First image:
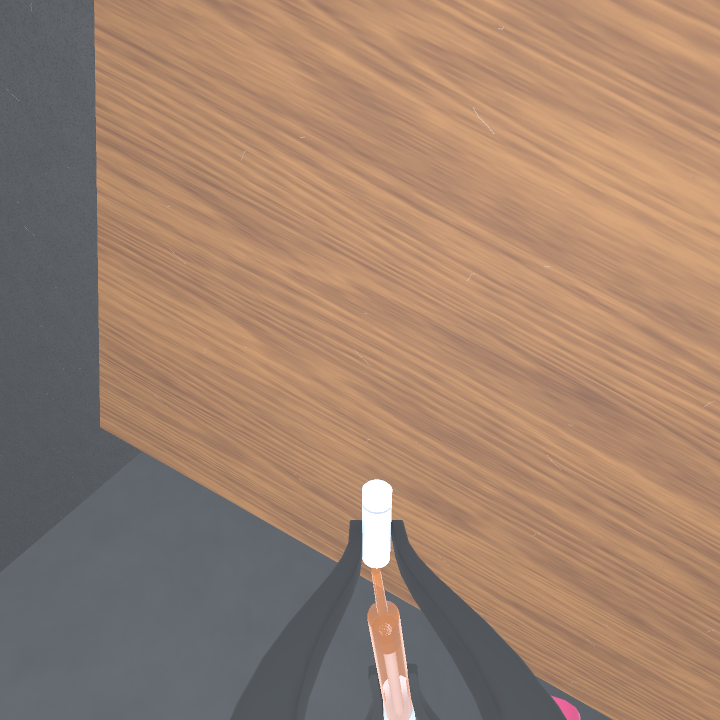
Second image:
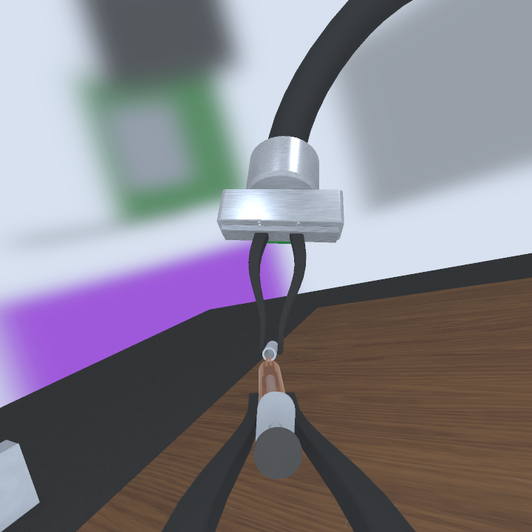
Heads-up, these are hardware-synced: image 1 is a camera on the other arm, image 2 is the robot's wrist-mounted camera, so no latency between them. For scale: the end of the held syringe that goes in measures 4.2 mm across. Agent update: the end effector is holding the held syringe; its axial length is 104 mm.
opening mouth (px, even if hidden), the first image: x=376, y=556
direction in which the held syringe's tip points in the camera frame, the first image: [-0.13, -0.91, -0.38]
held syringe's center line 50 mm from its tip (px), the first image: x=390, y=655

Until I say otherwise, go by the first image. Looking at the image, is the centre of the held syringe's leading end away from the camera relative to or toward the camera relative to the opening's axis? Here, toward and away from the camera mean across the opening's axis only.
away
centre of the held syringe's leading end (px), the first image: x=375, y=570
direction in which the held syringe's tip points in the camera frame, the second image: [-0.02, 0.03, 1.00]
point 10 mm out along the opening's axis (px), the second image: x=267, y=357
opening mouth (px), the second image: x=269, y=354

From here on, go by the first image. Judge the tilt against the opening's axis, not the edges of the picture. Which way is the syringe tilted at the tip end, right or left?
Left
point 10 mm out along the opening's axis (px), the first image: x=375, y=577
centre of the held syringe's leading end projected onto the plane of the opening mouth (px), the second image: x=269, y=356
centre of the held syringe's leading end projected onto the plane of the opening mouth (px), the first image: x=376, y=553
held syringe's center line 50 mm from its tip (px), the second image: x=271, y=387

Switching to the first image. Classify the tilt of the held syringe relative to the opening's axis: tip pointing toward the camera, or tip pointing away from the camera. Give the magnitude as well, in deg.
toward, 3 degrees
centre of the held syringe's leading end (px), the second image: x=268, y=358

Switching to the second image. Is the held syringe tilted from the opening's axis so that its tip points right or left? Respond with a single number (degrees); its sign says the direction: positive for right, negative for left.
-8
